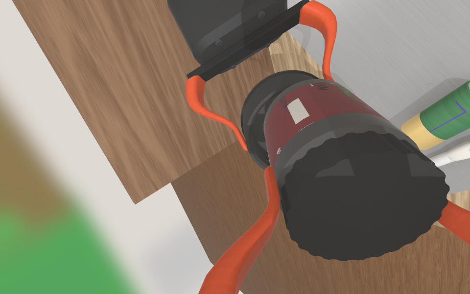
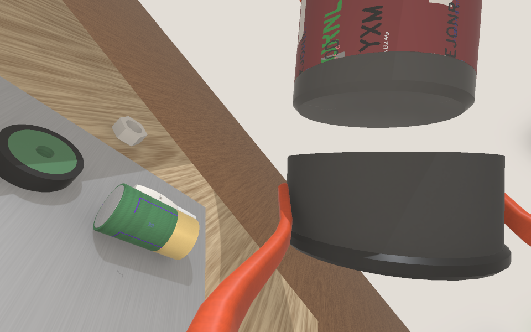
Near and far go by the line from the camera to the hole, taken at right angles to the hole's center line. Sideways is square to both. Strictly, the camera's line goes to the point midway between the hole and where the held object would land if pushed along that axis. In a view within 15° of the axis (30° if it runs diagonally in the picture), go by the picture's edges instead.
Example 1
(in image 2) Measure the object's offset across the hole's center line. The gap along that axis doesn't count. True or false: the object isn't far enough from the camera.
True
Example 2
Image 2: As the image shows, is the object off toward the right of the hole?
No
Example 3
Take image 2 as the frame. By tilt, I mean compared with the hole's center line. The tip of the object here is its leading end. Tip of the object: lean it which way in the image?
Right
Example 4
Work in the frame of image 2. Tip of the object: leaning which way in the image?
Left
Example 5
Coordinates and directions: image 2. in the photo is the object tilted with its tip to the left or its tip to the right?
left
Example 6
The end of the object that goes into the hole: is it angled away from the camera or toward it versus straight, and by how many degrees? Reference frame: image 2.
Toward the camera, 2°
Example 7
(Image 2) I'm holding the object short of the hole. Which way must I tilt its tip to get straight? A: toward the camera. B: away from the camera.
B
